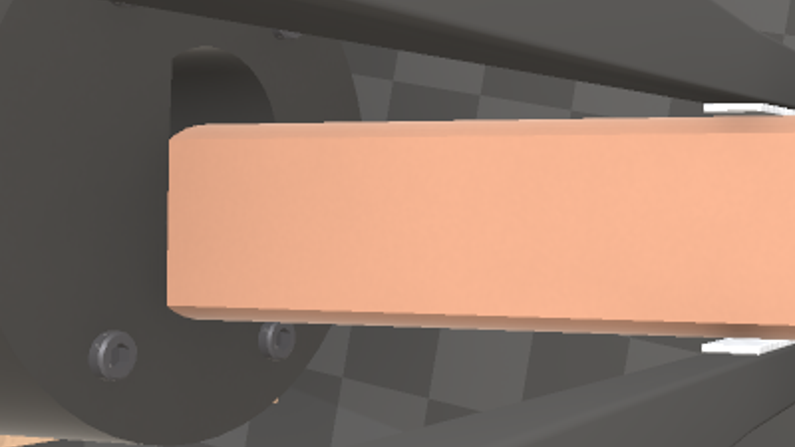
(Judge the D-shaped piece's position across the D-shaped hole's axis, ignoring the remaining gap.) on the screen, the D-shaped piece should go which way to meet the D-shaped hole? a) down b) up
b

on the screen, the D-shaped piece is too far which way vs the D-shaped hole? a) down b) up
a

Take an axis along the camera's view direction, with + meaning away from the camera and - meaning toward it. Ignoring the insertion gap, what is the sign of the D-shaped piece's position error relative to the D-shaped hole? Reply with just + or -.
-
